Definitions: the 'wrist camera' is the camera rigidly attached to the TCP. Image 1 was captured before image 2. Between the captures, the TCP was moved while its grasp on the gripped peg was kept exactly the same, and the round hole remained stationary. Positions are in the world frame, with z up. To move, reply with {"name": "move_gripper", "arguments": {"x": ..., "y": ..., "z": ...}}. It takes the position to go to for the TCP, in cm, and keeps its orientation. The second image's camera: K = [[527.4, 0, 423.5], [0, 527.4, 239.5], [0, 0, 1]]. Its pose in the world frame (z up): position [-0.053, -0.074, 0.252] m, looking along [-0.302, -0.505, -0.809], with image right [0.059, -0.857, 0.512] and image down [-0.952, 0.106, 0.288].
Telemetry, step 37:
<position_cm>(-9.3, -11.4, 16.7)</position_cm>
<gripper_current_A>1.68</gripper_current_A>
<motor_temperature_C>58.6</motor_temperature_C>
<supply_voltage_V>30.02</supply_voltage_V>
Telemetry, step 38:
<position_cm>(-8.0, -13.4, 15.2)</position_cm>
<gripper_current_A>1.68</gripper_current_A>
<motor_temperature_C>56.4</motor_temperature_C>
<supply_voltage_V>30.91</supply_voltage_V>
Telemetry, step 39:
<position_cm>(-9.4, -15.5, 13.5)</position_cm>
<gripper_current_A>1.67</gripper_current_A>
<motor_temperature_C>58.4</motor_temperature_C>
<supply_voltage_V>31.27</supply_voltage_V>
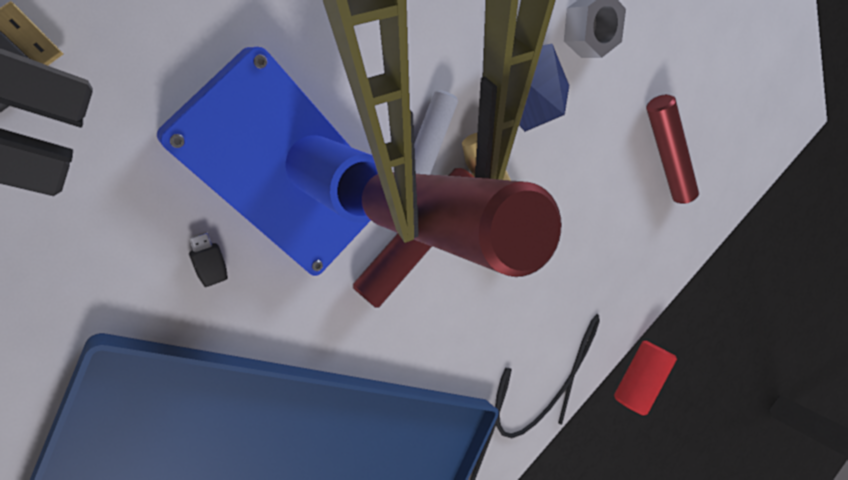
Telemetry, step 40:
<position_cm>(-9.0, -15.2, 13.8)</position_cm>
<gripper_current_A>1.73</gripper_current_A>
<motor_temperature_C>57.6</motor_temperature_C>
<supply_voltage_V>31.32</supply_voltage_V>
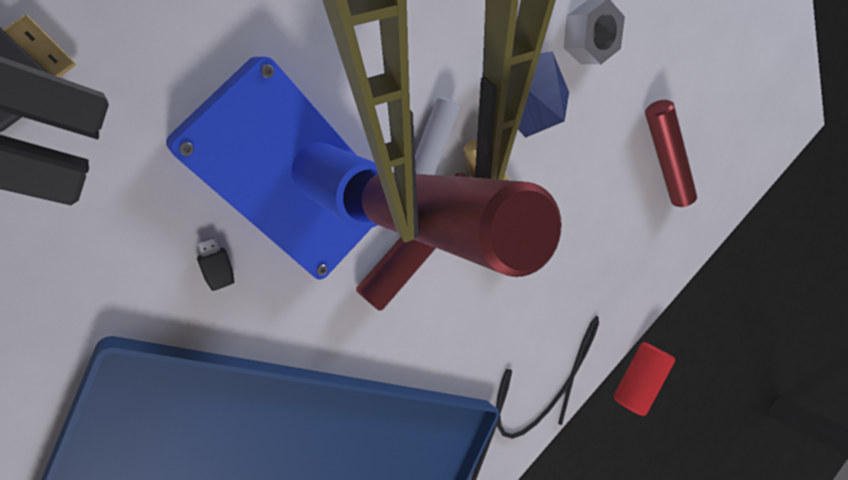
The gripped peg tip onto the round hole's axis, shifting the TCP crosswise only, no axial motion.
{"name": "move_gripper", "arguments": {"x": -9.3, "y": -15.3, "z": 13.8}}
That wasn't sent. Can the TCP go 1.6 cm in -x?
{"name": "move_gripper", "arguments": {"x": -10.6, "y": -15.2, "z": 13.8}}
